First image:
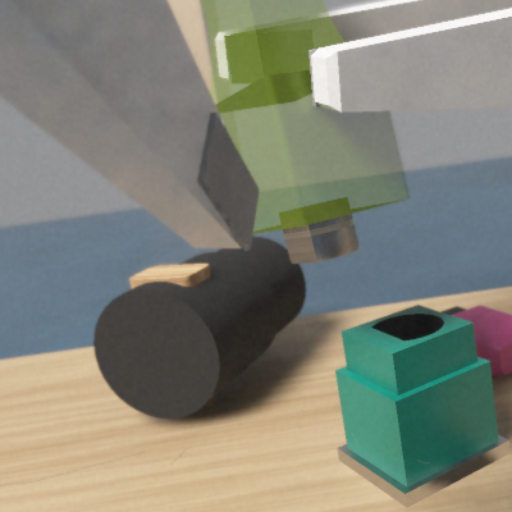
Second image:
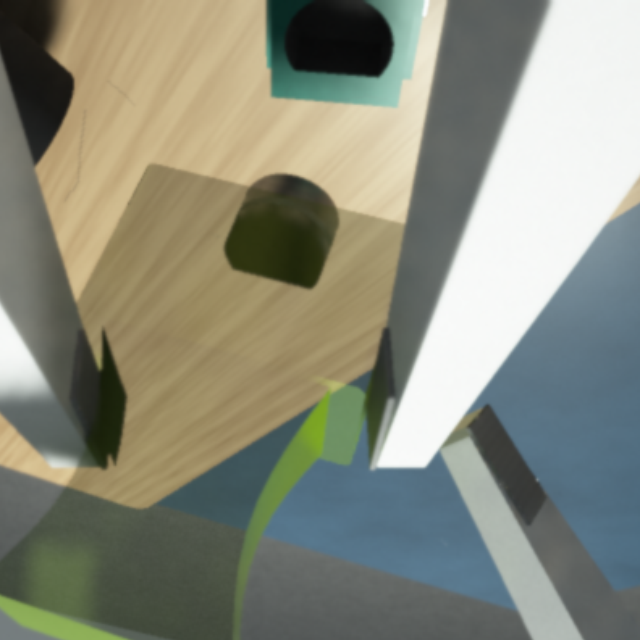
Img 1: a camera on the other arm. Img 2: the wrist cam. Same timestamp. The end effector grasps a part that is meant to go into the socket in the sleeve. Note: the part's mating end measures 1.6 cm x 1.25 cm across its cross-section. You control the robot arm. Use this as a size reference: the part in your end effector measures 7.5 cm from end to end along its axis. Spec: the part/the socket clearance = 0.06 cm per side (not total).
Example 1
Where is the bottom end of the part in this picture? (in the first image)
(323, 257)
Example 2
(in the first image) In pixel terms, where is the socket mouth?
(406, 327)
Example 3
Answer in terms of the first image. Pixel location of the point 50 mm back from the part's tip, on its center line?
(265, 24)
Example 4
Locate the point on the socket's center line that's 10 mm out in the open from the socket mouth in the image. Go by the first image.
(400, 284)
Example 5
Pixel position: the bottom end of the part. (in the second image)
(293, 208)
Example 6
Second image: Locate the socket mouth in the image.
(338, 46)
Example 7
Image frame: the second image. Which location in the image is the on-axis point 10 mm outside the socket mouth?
(332, 91)
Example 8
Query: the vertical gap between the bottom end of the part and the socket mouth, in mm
19.6 mm
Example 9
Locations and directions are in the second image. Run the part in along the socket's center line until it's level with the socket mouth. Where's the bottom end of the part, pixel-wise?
(307, 122)
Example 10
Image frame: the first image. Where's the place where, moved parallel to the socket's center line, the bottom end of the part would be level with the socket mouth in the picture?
(336, 344)
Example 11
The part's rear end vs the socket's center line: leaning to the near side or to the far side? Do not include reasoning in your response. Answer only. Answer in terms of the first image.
Far side
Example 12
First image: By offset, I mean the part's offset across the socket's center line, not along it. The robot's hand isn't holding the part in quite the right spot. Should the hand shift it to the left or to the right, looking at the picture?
It should shift it to the right.
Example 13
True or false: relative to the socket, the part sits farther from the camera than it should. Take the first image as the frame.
False
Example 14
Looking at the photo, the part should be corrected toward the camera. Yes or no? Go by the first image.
No
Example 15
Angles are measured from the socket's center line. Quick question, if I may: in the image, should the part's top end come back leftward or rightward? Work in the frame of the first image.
It should come back 5° rightward.
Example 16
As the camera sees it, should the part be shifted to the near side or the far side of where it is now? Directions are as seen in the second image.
the near side
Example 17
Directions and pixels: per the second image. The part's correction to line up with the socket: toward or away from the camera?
Toward
